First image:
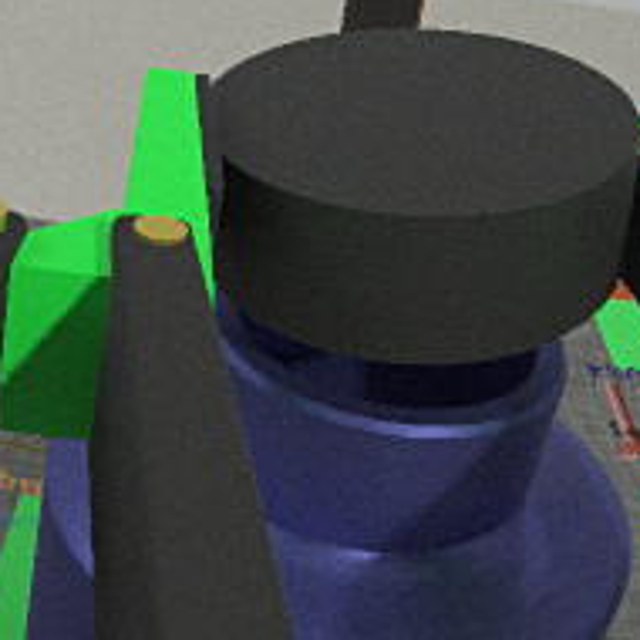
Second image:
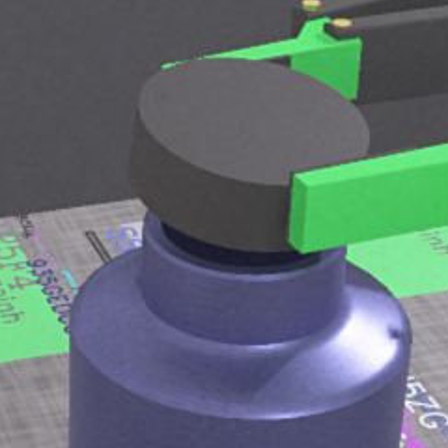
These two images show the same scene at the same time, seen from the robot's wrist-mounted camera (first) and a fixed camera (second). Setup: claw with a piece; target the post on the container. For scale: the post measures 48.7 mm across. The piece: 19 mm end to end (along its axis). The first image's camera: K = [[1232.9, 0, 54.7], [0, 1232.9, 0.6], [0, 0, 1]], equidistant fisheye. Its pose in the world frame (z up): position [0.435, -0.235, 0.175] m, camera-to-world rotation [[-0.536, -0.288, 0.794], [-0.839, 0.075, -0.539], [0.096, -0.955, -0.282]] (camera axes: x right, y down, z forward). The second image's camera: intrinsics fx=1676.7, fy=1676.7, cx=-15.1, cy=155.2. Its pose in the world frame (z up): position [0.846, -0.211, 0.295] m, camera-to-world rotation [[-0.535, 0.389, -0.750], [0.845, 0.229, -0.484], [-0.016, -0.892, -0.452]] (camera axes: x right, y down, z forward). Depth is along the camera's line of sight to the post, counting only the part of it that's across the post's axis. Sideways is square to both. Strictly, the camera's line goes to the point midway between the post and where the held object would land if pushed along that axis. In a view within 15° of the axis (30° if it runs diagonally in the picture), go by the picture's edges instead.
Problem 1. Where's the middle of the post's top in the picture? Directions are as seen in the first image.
(389, 321)
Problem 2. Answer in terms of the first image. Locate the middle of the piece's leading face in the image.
(413, 241)
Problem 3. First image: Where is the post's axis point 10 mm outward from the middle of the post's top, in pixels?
(405, 252)
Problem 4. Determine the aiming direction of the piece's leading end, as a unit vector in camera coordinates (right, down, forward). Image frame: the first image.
[0.07, 0.94, 0.32]
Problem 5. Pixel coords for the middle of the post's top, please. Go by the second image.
(244, 224)
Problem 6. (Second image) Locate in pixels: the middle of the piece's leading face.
(239, 183)
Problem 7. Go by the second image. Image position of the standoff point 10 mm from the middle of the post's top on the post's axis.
(246, 187)
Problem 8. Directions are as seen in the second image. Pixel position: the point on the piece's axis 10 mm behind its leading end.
(246, 148)
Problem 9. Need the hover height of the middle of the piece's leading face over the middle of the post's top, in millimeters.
10.9
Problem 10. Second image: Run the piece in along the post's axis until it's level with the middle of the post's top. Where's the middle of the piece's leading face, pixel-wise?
(236, 223)
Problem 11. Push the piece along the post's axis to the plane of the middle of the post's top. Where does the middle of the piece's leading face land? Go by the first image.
(395, 316)
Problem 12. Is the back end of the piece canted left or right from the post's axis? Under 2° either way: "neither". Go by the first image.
left
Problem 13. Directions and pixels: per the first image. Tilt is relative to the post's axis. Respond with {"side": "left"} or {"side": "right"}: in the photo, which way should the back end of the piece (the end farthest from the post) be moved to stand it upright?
{"side": "right"}
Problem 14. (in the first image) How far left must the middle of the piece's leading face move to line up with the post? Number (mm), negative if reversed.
0.7
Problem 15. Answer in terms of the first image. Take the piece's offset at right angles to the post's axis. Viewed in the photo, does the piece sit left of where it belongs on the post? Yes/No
No
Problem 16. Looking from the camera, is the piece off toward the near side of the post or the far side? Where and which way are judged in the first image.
Far side
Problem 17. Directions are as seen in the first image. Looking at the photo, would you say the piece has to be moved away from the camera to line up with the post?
No
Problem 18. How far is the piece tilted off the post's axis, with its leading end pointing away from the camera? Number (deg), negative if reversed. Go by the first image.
6
